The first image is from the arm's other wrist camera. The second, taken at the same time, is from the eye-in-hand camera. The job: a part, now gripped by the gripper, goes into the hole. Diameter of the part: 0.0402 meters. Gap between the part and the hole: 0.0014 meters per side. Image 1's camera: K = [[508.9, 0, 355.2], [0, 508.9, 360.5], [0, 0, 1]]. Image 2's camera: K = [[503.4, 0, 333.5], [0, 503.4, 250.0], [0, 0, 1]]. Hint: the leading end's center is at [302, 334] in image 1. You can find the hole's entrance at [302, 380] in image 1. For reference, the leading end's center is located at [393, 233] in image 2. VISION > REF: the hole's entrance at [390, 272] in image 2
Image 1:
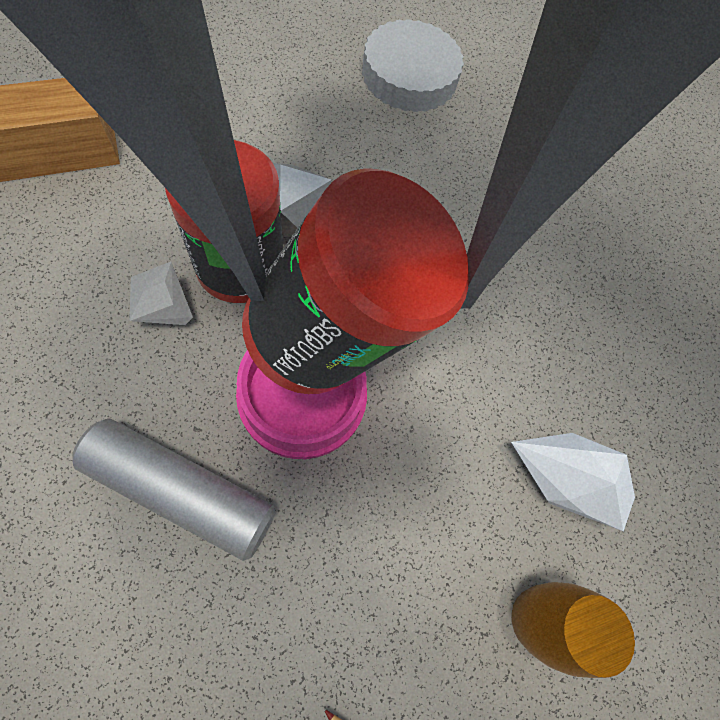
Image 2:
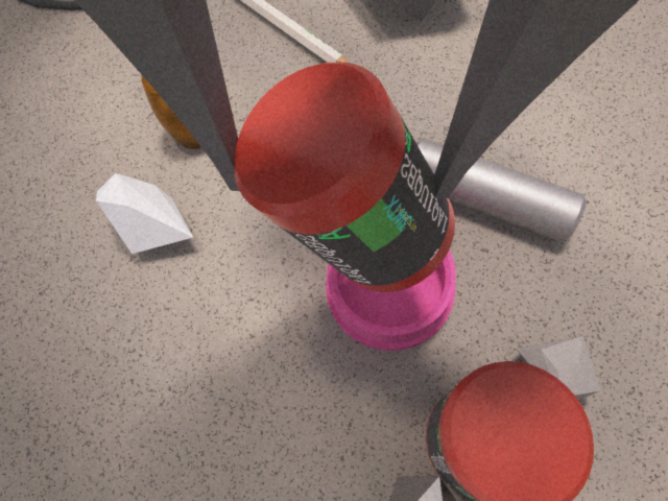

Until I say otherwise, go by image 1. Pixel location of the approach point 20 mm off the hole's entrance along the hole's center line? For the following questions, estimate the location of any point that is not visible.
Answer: [302, 361]
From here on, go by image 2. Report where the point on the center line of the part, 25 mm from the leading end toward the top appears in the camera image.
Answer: [362, 198]
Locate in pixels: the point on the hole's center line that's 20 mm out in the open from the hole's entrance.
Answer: [392, 253]
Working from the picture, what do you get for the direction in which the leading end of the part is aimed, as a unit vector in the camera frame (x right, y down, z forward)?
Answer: [0.44, 0.36, 0.82]
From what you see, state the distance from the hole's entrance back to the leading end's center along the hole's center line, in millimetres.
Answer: 40
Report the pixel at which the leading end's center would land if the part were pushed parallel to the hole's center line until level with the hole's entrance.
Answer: [390, 275]
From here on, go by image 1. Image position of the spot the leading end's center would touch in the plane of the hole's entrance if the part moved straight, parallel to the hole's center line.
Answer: [302, 376]
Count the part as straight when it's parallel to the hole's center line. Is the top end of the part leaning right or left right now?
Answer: Right
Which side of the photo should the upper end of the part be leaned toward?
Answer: The left.
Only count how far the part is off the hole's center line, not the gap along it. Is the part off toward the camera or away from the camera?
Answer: away from the camera
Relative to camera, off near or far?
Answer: Far
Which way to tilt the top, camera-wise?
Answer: Away from the camera.
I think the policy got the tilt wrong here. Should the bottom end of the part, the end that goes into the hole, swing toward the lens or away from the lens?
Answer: toward
